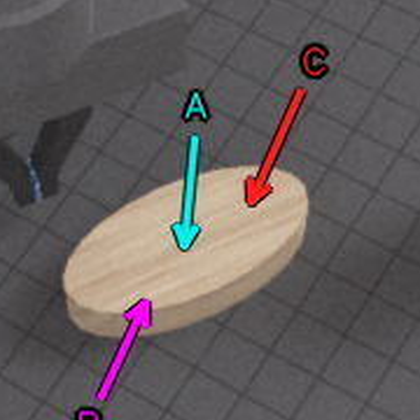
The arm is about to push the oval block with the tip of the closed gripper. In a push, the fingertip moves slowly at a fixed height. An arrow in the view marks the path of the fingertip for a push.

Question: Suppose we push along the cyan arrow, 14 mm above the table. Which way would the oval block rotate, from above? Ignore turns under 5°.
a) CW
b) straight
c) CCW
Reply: b
